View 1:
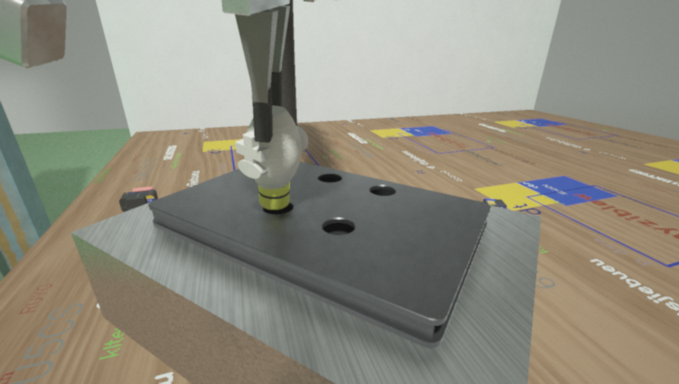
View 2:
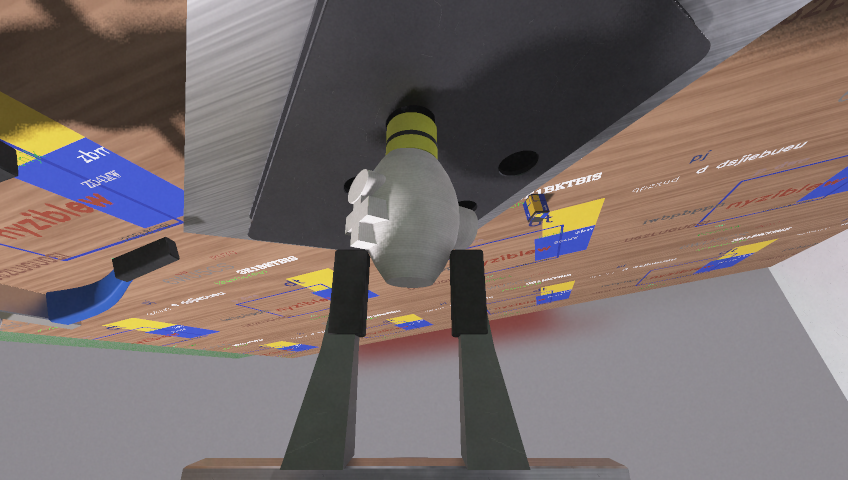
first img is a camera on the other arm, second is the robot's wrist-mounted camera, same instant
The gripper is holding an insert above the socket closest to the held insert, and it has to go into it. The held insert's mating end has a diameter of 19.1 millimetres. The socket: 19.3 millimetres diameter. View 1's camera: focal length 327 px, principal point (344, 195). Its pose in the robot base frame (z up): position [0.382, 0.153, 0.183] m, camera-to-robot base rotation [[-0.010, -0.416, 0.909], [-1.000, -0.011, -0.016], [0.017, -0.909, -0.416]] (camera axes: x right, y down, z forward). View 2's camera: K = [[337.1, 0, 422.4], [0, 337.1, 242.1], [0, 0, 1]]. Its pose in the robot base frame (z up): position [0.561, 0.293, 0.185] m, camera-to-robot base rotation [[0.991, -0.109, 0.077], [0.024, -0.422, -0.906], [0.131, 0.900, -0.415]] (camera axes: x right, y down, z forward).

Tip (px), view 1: (274, 201)
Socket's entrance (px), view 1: (278, 207)
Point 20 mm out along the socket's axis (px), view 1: (276, 178)
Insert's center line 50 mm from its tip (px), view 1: (272, 127)
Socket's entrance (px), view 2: (410, 125)
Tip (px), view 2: (411, 129)
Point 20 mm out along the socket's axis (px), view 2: (417, 166)
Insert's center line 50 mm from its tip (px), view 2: (410, 253)
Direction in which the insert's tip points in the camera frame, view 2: [0.00, -0.94, 0.35]
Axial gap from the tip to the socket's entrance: 0.004 m
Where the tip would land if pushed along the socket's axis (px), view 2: (410, 121)
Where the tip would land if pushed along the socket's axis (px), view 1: (274, 207)
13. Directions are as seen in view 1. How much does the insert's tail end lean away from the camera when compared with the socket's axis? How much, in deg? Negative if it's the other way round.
-8.2
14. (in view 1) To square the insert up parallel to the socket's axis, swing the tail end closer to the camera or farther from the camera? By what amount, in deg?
Farther, 8.2°
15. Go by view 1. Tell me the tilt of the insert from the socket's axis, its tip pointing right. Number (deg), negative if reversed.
-2.8
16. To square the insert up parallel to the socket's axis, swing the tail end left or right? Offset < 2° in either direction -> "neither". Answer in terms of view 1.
Left
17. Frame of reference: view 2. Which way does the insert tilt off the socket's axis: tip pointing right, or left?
Right
